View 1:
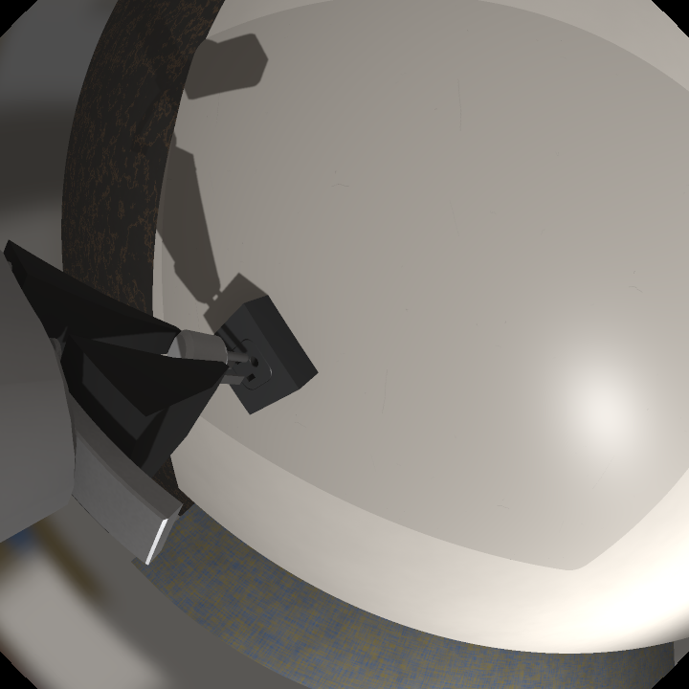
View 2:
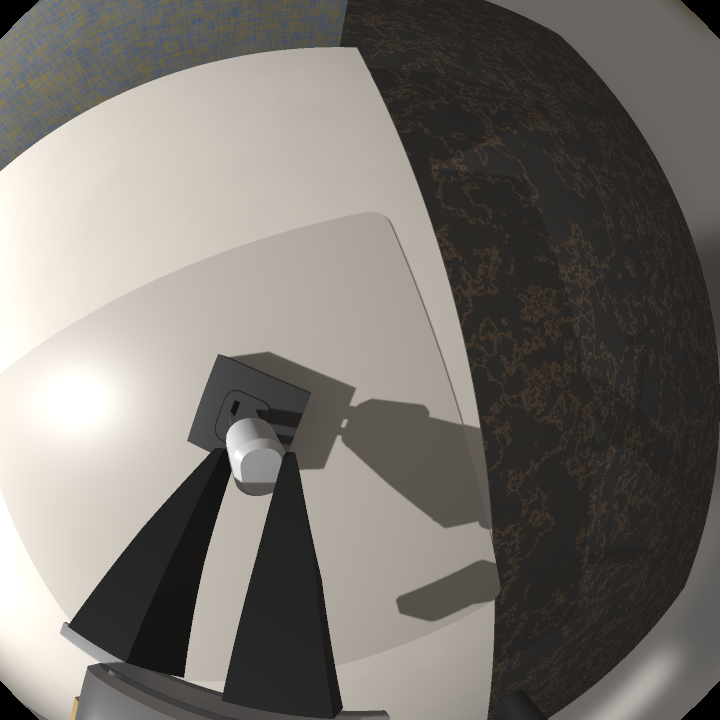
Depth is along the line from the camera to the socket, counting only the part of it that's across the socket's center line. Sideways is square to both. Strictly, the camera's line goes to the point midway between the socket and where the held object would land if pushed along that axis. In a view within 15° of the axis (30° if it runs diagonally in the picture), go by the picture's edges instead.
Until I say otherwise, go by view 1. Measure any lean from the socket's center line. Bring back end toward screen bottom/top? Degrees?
Toward screen bottom, 27°
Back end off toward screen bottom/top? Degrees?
Toward screen top, 27°
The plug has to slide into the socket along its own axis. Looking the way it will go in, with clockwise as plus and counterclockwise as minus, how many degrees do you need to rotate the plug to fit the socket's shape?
+24°
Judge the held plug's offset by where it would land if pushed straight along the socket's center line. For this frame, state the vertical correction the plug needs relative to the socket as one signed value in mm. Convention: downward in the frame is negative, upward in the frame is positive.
-2.1 mm
